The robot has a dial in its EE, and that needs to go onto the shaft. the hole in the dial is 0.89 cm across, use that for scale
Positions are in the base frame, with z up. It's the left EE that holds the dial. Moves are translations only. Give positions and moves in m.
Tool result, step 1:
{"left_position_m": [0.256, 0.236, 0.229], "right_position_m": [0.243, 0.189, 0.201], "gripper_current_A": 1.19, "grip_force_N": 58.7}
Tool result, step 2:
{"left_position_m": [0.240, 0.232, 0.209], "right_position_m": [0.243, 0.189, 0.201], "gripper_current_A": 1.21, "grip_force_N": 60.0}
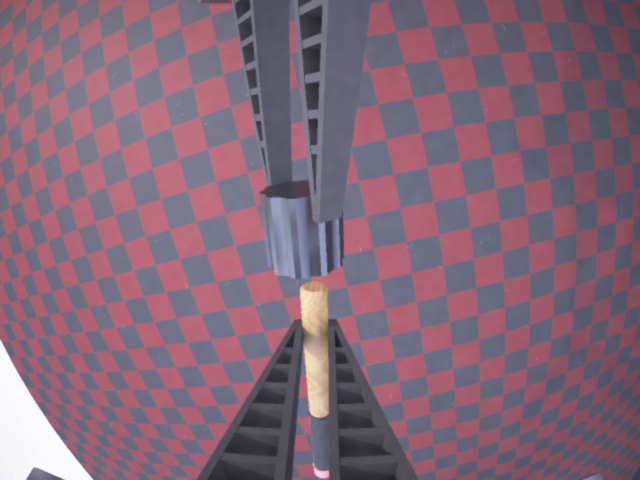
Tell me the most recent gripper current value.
1.21 A
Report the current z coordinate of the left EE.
0.209
